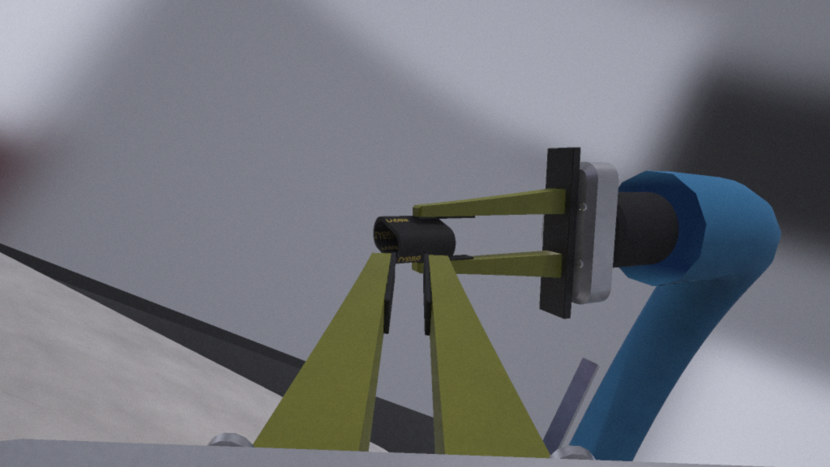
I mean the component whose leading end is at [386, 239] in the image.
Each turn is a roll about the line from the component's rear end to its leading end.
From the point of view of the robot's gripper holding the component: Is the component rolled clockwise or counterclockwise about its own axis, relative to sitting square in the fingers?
Counterclockwise
